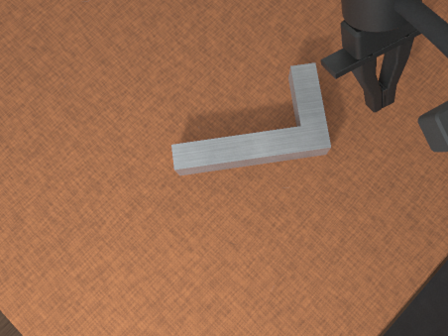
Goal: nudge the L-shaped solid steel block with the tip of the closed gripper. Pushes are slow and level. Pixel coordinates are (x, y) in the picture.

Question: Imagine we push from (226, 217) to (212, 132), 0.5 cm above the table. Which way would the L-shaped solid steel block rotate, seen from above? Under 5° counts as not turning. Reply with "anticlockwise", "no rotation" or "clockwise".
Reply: clockwise
